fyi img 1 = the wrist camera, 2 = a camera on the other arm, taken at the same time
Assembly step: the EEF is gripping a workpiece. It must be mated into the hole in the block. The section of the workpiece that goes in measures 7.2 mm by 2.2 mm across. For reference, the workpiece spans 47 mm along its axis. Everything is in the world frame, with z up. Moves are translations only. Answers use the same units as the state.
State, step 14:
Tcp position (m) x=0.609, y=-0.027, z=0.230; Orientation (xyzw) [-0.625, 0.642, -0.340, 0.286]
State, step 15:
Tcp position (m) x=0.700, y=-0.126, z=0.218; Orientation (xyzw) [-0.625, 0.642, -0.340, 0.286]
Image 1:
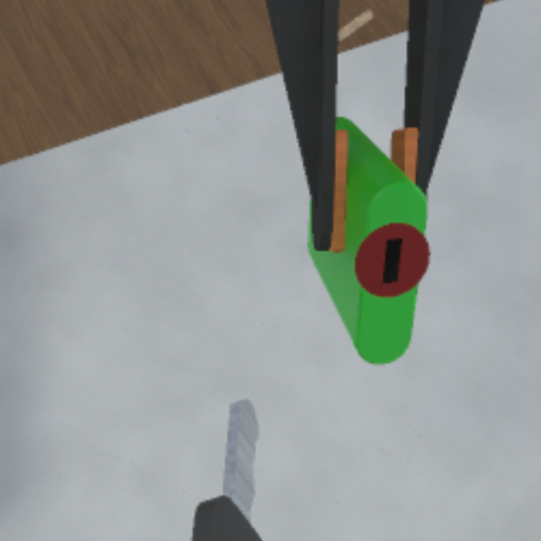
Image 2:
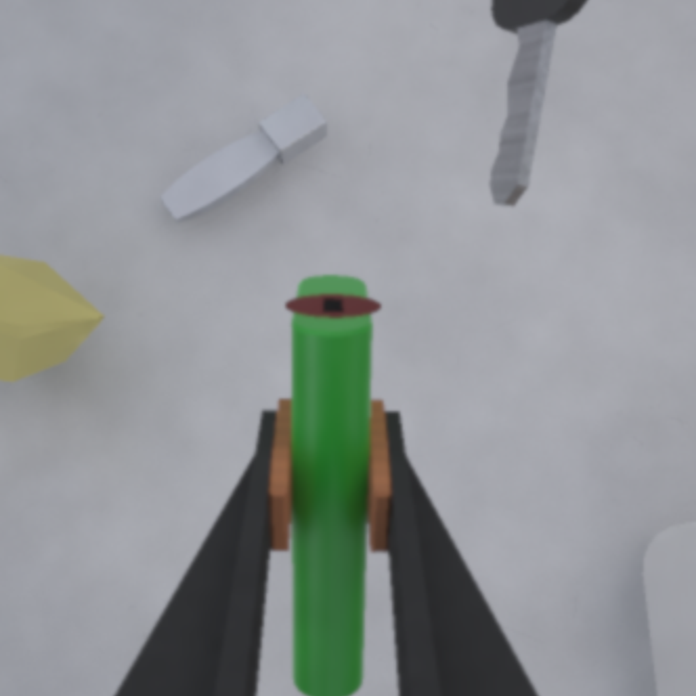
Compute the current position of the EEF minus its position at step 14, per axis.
x=0.091, y=-0.099, z=-0.012
